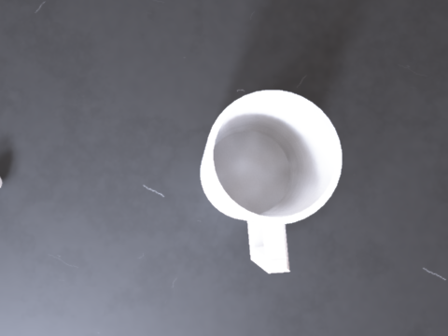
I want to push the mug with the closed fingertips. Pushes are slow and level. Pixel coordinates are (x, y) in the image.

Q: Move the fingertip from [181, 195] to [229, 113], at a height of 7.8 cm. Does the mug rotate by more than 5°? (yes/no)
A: yes
